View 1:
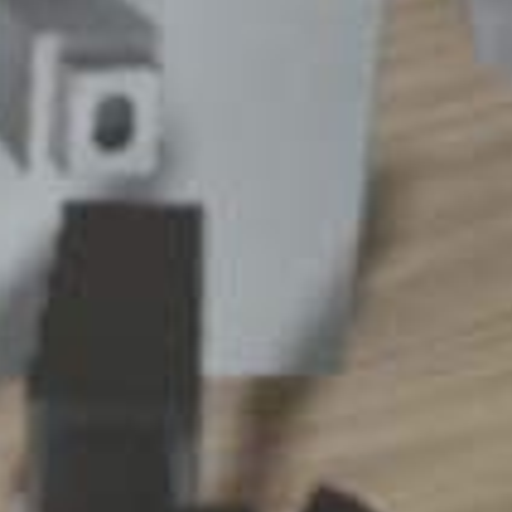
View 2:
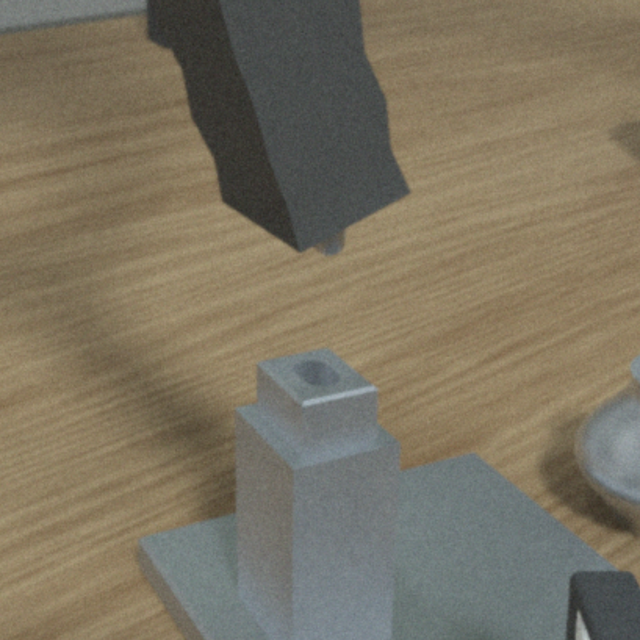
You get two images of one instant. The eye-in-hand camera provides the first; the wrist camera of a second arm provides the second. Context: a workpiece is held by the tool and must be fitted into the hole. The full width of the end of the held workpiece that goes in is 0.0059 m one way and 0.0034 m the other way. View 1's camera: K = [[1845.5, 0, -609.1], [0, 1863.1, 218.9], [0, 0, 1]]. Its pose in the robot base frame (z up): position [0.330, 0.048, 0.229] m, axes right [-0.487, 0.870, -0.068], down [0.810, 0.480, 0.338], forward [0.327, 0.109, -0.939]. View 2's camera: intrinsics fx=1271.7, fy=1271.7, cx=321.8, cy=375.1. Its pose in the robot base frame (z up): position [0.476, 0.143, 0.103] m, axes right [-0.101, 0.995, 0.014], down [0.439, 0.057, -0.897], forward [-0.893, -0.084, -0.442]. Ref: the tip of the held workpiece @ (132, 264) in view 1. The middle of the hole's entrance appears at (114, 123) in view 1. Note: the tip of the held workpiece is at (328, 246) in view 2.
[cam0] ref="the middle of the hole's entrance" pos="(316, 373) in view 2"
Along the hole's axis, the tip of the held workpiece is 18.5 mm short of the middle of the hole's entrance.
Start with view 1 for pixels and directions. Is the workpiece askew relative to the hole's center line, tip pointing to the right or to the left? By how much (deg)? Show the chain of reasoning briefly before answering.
Tip at (132, 264)
30 mm back along its center line: (118, 395)
If it were straight, that would be at (246, 398)
The difference has a component of 119.9 px to the left
At about 12.52 px/mm, that's 119.9 / 12.52 = 9.6 mm
Its rear end leans asin(9.6 / 30) = 19° that way, so its tip points to the right
So: right, 19°

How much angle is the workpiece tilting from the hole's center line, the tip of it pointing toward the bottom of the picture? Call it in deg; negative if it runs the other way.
-1

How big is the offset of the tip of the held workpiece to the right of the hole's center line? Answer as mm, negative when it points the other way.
-2.6

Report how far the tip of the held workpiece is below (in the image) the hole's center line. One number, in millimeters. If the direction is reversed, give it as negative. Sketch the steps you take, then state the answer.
Tip at (132, 264), hole at (114, 123)
Gap along the axis ≈ 18.5 mm
Pushed straight in, it lands at (78, 201)
Its miss has a component of 79.1 px toward the bottom of the picture
Scale that way ≈ 9.22 px/mm
Offset = 79.1 / 9.22 = 8.6 mm
So: +8.6
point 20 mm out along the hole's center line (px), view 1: (177, 185)
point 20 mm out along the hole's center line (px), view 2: (318, 203)
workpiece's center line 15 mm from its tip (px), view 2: (285, 111)
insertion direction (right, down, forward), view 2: [-0.01, 0.90, 0.44]
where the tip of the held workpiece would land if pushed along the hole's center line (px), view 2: (325, 410)
